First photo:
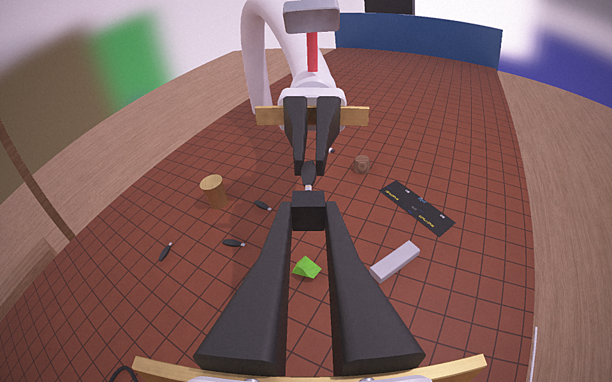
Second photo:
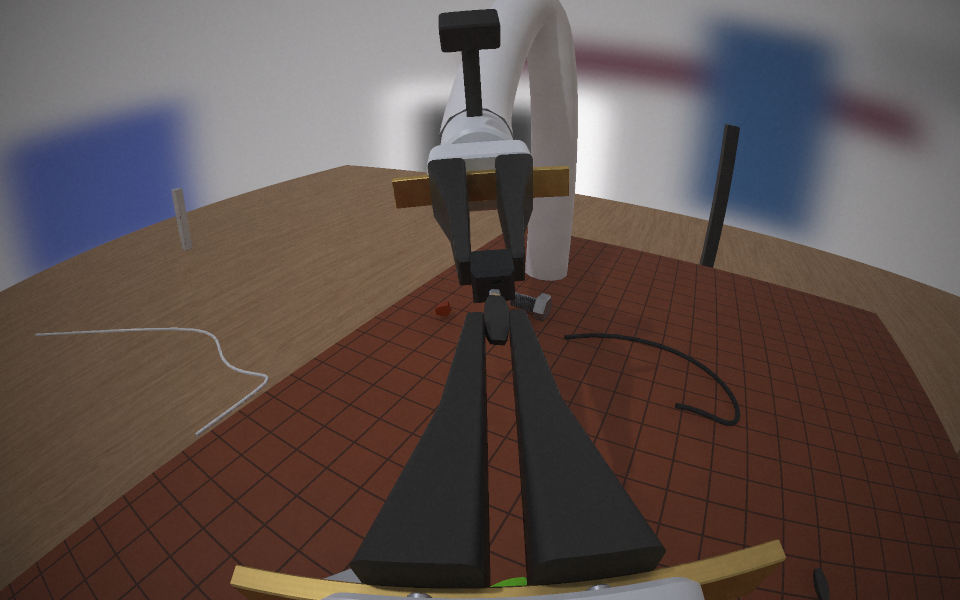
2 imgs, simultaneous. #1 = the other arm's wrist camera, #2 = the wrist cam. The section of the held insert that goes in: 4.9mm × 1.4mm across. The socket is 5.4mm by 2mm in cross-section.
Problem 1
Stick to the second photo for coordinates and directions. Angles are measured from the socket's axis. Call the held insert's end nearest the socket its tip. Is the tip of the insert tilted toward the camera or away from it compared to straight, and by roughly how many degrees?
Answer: Away from the camera, 6°

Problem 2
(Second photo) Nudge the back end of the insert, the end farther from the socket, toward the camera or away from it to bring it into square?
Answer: Away from it

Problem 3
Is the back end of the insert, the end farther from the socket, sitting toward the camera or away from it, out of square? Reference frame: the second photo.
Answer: Toward the camera

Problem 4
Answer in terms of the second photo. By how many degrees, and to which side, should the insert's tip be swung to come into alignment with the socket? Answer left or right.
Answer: 2 degrees, left

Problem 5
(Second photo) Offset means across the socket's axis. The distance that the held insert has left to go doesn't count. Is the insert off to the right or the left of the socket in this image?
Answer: The left

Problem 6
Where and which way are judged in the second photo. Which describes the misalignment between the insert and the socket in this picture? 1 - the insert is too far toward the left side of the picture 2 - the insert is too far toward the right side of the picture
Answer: 1
